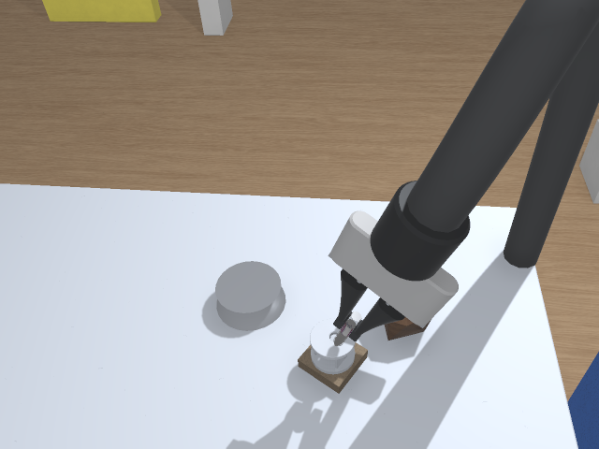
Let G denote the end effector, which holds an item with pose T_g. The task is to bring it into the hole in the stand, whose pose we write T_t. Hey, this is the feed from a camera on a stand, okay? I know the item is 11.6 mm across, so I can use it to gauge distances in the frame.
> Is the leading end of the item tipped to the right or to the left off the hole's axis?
Left

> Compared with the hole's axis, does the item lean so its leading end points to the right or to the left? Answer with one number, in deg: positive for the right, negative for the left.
-18

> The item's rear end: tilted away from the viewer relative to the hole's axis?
No

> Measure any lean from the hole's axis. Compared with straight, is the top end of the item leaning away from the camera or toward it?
Toward

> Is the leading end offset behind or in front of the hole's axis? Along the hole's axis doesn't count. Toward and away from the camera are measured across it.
In front

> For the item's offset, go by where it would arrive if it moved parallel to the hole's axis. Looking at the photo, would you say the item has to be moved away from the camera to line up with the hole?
Yes

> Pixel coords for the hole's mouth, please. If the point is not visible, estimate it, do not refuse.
(334, 336)

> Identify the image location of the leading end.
(335, 345)

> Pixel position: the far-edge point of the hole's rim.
(334, 331)

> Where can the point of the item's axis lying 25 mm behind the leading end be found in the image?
(342, 335)

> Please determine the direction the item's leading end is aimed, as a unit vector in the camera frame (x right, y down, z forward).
[-0.27, 0.60, 0.76]

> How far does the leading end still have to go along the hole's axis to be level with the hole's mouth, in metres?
0.0006 m

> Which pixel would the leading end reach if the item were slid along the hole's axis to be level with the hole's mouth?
(335, 345)

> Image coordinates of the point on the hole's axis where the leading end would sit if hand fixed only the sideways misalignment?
(334, 336)
